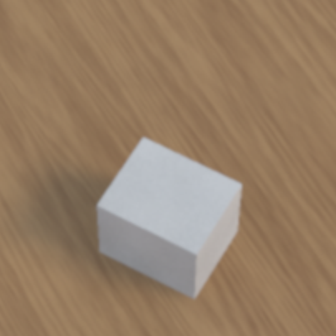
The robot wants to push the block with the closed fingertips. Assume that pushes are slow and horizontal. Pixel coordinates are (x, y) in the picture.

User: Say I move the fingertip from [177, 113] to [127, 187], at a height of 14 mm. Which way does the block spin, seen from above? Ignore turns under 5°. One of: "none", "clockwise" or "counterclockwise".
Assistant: counterclockwise
